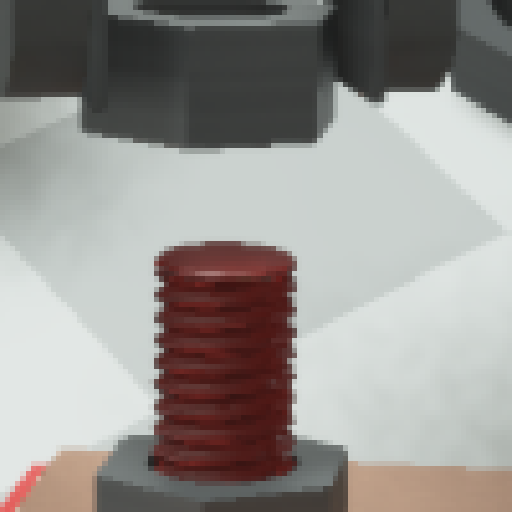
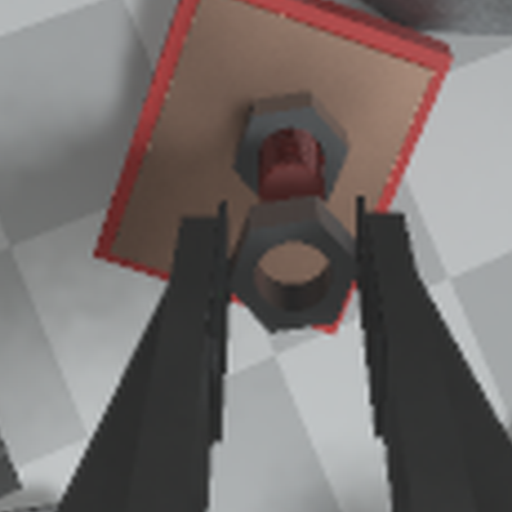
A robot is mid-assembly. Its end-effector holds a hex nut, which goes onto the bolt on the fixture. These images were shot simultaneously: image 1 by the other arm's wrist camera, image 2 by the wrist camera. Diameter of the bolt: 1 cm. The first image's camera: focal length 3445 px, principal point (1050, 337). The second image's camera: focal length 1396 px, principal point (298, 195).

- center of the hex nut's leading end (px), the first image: (210, 128)
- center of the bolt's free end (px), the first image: (226, 256)
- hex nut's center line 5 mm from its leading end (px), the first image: (211, 57)
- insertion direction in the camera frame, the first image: [-0.07, 0.96, 0.25]
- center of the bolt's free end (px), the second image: (291, 194)
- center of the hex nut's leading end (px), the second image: (292, 250)
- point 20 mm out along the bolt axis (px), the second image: (293, 250)
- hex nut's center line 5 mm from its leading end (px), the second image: (293, 266)
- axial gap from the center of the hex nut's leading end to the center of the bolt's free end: 7.9 mm
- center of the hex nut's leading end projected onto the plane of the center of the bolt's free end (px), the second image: (292, 228)
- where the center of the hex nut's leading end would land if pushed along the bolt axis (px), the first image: (209, 238)
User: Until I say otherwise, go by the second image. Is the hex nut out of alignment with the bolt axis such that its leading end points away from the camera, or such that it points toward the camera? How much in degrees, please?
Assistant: 1° toward
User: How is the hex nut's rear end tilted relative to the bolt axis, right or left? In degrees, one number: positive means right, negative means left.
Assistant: 0
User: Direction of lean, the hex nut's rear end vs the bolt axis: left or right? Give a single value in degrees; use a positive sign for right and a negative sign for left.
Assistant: 0
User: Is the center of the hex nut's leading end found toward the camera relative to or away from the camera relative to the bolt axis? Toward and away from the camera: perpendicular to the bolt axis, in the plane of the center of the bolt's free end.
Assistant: away
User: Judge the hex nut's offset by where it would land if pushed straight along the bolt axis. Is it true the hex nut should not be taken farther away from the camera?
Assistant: Yes
